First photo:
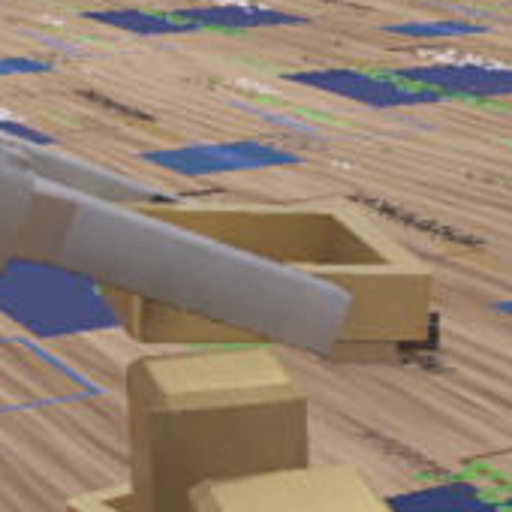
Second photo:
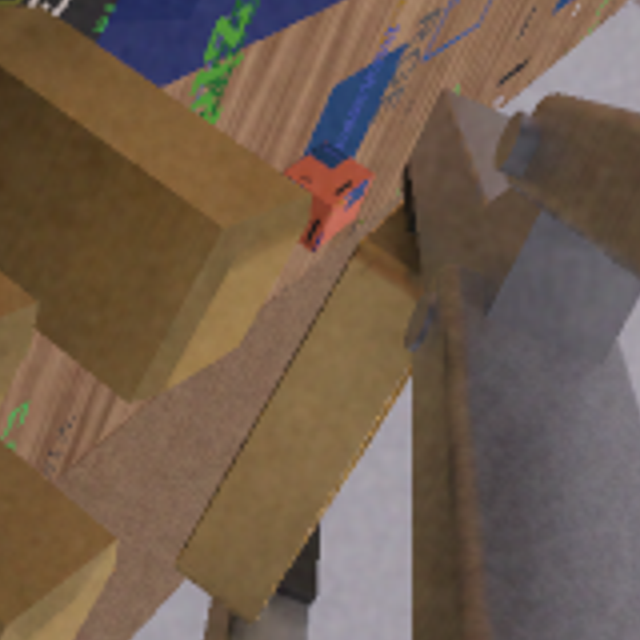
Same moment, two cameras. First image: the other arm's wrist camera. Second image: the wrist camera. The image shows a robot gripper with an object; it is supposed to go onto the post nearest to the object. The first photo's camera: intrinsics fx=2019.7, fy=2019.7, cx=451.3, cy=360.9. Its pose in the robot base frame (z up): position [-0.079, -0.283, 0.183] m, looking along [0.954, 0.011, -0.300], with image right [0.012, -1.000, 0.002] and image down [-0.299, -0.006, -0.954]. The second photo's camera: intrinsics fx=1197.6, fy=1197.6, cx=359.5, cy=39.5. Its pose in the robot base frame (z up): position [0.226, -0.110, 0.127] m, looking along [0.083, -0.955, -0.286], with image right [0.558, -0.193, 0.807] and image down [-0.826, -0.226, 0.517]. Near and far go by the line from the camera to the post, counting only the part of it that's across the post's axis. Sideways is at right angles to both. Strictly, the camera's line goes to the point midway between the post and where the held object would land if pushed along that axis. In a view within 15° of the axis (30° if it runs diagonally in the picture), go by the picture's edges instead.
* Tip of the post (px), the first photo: [213, 369]
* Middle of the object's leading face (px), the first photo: [248, 302]
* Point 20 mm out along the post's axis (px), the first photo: [209, 237]
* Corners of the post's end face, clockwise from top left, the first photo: [140, 356], [263, 346], [290, 382], [160, 394]
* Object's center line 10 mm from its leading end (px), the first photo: [253, 236]
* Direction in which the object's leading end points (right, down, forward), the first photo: [-0.09, 0.96, 0.27]
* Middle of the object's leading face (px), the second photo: [326, 340]
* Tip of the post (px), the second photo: [239, 302]
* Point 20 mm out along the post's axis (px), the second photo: [382, 409]
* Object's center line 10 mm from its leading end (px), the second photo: [399, 389]
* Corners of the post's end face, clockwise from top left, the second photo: [239, 251], [310, 219], [238, 346], [160, 394]
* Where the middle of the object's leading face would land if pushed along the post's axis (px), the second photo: [260, 291]
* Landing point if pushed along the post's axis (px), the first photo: [250, 365]
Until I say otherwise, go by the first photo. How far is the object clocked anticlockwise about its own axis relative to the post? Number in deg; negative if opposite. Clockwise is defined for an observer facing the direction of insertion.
2
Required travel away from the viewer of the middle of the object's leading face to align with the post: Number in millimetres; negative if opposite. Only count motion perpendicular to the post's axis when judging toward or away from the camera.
-1.0
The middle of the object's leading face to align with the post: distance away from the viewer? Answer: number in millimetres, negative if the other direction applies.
-1.0
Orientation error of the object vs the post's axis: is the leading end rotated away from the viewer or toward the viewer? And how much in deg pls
1 deg toward
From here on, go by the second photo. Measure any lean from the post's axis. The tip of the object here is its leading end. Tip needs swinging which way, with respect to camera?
Away from the camera.
